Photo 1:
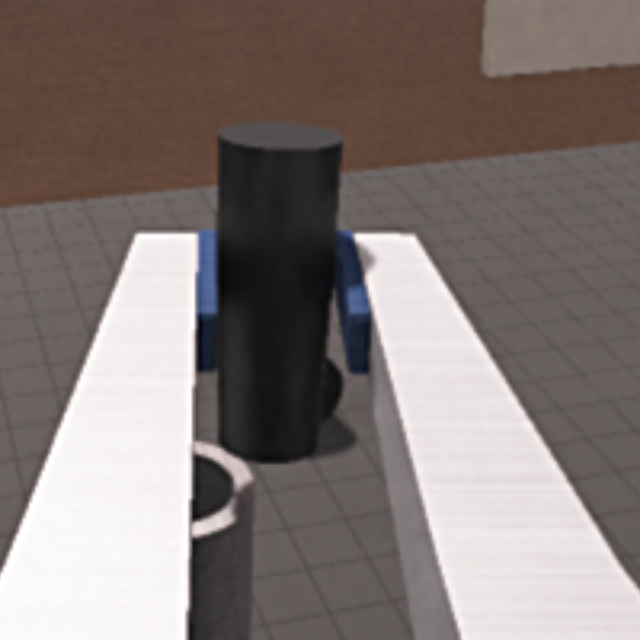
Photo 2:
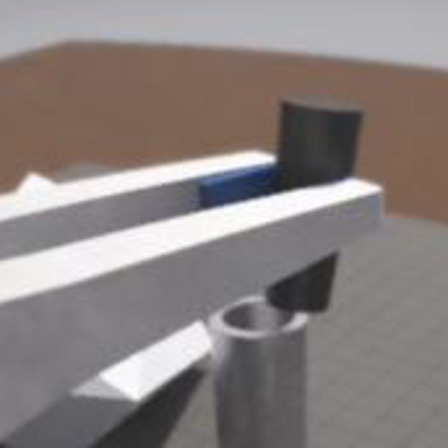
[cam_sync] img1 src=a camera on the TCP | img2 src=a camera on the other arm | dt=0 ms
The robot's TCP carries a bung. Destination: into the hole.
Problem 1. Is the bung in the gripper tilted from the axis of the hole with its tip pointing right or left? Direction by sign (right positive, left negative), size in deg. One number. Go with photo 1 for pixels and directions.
-1.4

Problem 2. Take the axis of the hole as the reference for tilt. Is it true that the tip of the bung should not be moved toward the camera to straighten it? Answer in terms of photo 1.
Yes
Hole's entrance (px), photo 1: (175, 486)
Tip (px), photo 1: (268, 441)
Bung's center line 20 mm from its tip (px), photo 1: (274, 271)
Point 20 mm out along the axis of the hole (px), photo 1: (175, 331)
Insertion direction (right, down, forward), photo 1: [-0.01, 0.96, 0.28]
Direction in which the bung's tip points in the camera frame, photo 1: [-0.04, 0.99, 0.12]
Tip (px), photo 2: (296, 302)
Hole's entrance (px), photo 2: (258, 316)
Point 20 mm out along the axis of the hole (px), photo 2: (254, 214)
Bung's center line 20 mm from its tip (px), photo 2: (310, 193)
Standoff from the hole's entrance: 6 mm
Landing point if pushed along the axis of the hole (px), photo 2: (297, 333)
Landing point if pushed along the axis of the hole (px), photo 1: (267, 486)
